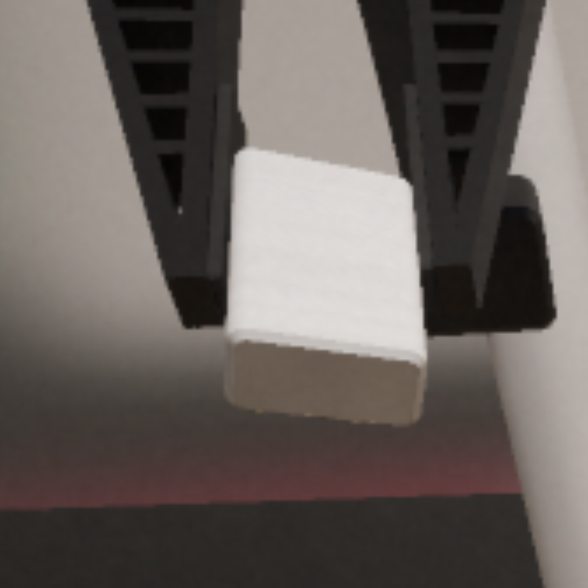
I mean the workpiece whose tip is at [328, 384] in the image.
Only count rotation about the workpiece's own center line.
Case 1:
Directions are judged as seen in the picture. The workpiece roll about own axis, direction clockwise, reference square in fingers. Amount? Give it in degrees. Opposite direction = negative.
15.6
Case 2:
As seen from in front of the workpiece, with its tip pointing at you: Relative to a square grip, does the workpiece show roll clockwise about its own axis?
Yes
